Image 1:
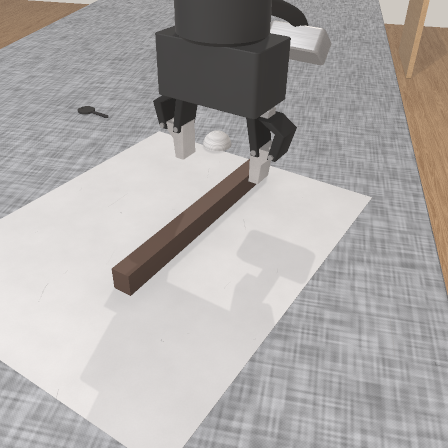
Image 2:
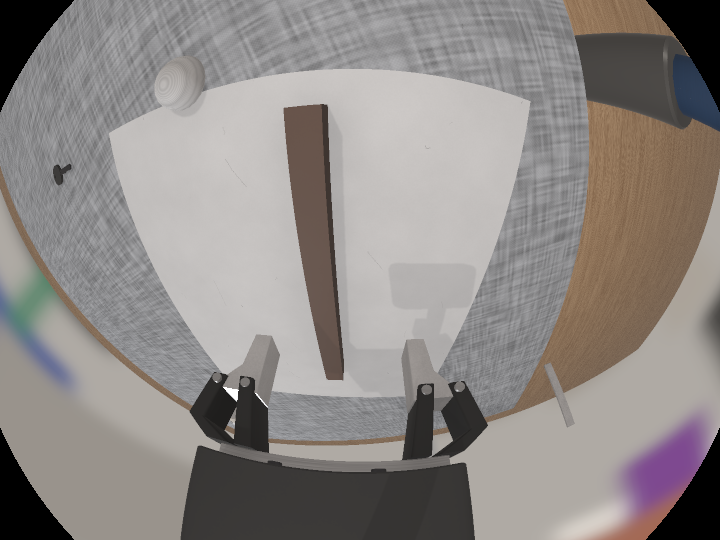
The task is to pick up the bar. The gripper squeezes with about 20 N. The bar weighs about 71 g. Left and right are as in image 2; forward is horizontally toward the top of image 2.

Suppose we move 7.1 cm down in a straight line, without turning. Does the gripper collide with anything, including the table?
Yes
